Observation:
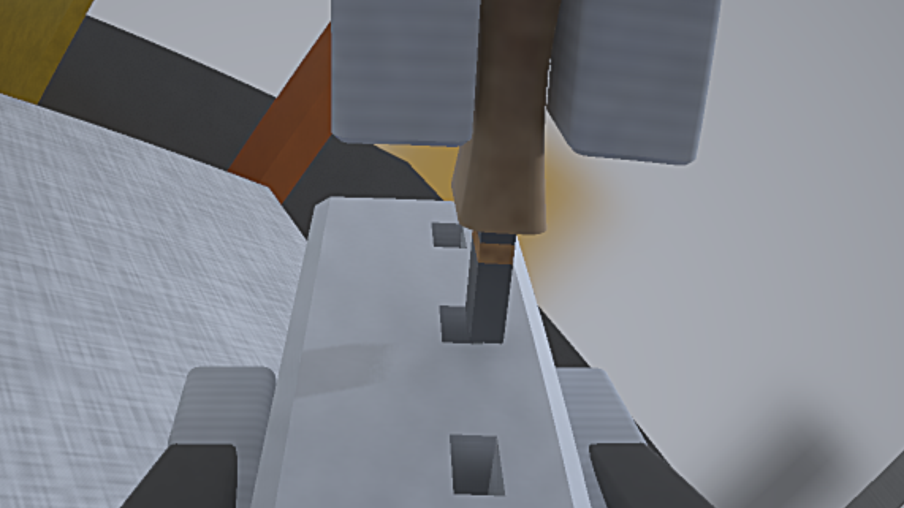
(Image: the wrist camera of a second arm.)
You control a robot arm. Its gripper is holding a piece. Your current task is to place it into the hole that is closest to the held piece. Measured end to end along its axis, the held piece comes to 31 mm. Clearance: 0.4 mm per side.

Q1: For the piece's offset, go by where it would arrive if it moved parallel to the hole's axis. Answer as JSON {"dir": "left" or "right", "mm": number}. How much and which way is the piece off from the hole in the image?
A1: {"dir": "right", "mm": 1.9}
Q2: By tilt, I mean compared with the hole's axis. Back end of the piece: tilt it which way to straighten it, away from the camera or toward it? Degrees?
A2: Toward the camera, 2°
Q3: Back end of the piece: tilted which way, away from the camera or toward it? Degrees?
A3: Away from the camera, 2°
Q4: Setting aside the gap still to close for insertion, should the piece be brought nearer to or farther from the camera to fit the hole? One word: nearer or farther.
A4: farther
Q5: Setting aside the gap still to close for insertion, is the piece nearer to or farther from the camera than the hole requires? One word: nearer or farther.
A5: nearer
